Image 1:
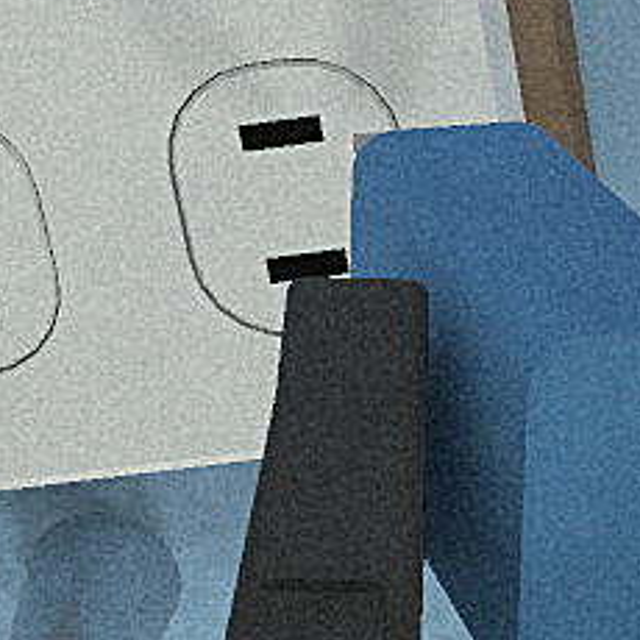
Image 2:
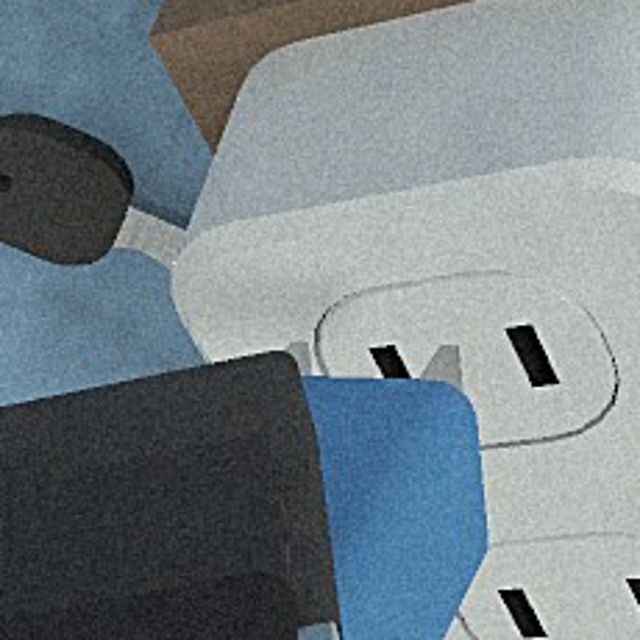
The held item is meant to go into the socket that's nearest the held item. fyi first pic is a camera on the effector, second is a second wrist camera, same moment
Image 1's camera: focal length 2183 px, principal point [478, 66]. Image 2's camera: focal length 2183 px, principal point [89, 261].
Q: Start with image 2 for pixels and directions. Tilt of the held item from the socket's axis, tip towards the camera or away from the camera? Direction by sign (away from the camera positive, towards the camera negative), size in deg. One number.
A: 19.3
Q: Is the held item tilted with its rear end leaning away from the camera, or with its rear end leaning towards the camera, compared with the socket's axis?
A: Towards
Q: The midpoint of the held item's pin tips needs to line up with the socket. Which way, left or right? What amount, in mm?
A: Right, 6.6 mm
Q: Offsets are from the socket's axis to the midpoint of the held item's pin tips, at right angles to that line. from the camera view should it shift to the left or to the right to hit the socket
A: to the right
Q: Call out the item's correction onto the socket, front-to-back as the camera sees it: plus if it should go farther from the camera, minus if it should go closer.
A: +7.4 mm
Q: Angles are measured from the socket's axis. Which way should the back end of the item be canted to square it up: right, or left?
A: It should be canted right.
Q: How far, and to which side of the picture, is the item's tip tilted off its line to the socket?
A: 8.9° to the right
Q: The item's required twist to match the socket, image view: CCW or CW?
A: CCW
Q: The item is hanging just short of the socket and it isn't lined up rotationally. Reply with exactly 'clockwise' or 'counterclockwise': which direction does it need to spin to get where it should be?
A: counterclockwise
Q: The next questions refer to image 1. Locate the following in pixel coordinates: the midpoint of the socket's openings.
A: [294, 200]
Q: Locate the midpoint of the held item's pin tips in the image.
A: [387, 211]
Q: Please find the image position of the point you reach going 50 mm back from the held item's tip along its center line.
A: [605, 479]
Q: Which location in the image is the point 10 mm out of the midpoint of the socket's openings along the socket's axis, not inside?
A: [278, 244]
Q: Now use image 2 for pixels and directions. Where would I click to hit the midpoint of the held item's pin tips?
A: [378, 376]
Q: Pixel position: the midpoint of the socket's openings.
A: [463, 366]
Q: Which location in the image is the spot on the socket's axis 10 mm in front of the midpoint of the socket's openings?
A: [443, 449]
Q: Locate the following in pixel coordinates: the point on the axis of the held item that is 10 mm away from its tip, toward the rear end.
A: [343, 428]
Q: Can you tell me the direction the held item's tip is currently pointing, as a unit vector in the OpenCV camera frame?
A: [0.39, -0.36, 0.85]
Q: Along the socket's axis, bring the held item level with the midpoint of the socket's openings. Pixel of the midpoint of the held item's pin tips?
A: [402, 289]
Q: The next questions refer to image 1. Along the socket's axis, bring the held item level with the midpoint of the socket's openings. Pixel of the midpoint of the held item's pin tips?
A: [398, 166]
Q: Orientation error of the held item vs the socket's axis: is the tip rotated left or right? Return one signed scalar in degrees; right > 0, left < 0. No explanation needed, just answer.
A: -19.8
